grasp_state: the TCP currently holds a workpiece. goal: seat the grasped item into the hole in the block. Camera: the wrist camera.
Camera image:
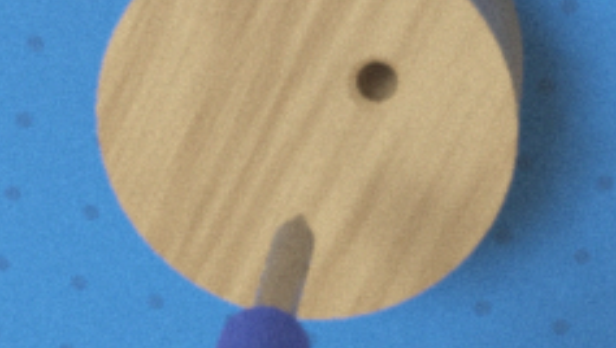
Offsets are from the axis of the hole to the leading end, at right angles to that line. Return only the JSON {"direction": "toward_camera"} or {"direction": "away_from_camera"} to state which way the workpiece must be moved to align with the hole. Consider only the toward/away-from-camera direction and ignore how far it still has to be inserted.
{"direction": "toward_camera"}
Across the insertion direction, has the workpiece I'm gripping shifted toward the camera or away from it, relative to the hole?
It has shifted away from the camera.
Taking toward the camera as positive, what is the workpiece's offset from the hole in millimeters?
-11 mm
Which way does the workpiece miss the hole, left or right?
left
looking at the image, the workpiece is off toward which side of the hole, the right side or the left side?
the left side
